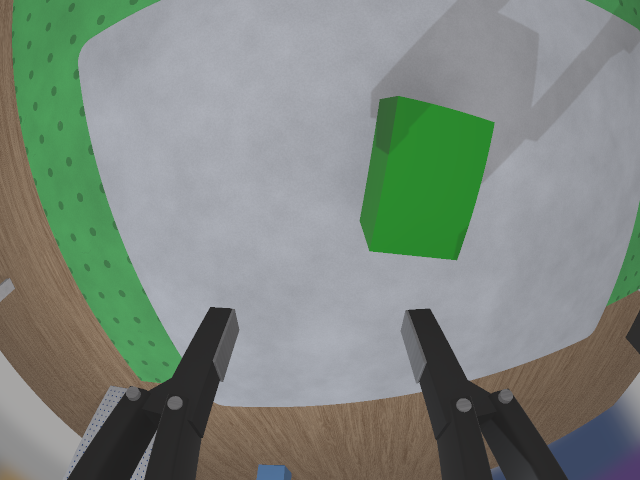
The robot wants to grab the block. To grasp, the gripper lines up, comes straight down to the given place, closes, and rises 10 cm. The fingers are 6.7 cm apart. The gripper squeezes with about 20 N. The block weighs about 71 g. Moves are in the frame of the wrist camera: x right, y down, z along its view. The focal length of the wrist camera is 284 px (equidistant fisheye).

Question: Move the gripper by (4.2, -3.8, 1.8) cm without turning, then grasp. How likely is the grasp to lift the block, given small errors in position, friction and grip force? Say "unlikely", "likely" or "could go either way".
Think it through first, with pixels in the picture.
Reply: Open fingertips: (338, 225) and (472, 228)
Their height above the table: 1.5 cm
Way in: clear.
The fingers overlap it by 1.8 cm from their tips.
Width at the pads: 4.1 cm
Once gripped, the pads press on it head-on.
Weight: about 71 g
Center of mass: (420, 176), 2.6 cm horizontally from the middle of where it's gripped
The pads can hold that.
Answer: likely

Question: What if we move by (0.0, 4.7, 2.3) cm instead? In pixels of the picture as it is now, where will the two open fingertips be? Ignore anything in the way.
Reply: (255, 391) and (384, 392)

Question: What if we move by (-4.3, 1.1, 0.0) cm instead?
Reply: (151, 334) and (295, 348)

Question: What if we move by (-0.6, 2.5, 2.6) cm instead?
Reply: (243, 350) and (375, 352)

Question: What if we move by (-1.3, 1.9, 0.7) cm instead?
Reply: (217, 352) and (367, 357)

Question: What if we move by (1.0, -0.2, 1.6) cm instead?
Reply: (267, 306) and (412, 305)

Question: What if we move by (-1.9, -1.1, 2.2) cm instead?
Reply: (211, 284) and (350, 287)

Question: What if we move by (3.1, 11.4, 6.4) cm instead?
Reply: (316, 439) and (405, 434)
